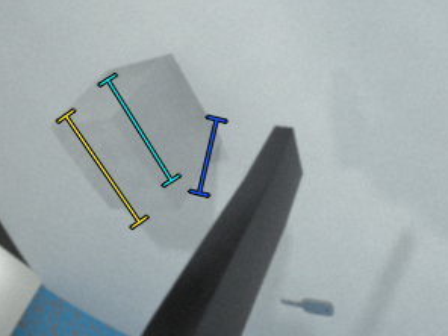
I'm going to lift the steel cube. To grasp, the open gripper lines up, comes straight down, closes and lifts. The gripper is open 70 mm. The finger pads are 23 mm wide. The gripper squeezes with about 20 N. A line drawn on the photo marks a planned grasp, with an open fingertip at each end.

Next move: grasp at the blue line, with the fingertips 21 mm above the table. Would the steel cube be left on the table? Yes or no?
Yes
